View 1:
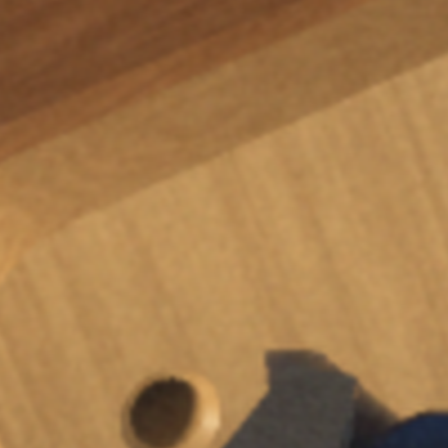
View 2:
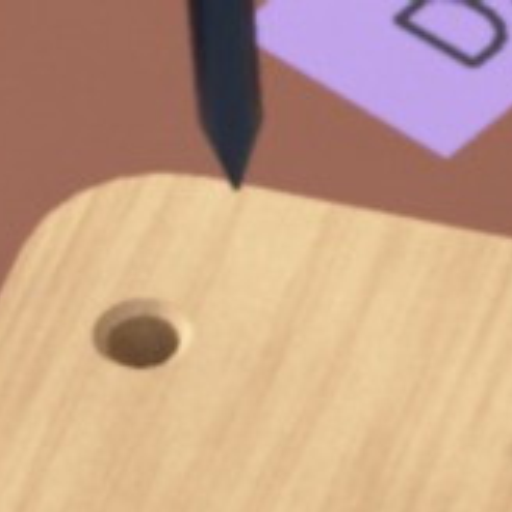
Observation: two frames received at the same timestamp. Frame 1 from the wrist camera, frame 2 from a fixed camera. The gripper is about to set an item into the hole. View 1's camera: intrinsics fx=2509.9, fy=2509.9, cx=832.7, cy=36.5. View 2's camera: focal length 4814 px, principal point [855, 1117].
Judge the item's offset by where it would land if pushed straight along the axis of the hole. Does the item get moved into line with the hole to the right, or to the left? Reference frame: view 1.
left
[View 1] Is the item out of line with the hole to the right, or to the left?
right
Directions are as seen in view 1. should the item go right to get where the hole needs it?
no
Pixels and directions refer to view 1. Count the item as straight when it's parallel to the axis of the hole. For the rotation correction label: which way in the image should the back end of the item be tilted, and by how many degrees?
Left, 2°
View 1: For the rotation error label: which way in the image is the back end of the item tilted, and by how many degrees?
Right, 2°
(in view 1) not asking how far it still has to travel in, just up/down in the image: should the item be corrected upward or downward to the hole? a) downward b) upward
a
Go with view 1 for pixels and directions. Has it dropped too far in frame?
No
